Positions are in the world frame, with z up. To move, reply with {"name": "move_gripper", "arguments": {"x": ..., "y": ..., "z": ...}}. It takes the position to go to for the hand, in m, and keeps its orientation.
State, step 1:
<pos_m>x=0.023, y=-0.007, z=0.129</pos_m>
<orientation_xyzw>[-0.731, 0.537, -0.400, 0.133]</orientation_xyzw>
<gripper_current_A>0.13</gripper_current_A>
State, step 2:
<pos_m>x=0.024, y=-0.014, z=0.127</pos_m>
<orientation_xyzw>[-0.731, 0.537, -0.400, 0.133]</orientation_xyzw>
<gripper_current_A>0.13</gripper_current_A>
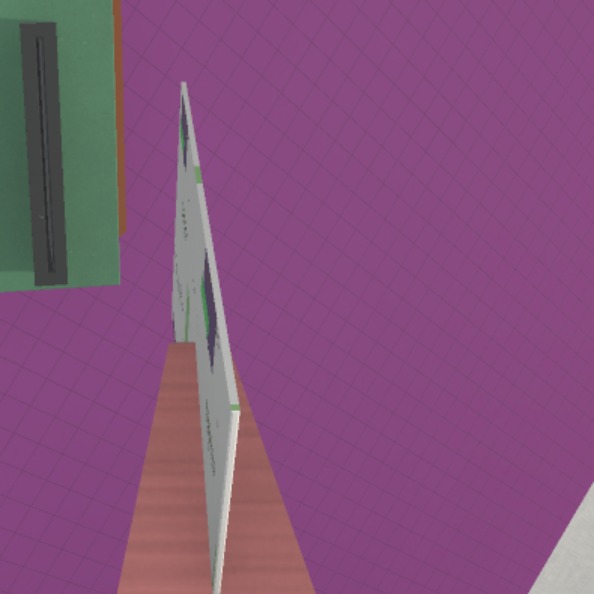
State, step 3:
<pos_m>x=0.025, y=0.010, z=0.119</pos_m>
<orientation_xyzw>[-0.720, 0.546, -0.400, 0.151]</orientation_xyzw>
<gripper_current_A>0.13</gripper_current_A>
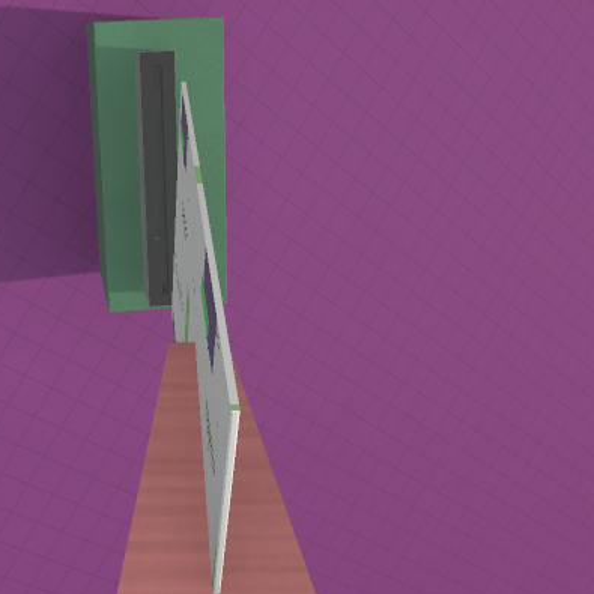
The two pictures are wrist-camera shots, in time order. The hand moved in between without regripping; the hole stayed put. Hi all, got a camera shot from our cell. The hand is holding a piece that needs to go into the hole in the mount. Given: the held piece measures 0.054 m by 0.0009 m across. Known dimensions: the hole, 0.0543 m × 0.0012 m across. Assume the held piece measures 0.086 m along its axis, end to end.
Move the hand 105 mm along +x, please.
{"name": "move_gripper", "arguments": {"x": 0.130, "y": 0.010, "z": 0.119}}

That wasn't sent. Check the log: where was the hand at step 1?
x=0.023, y=-0.007, z=0.129
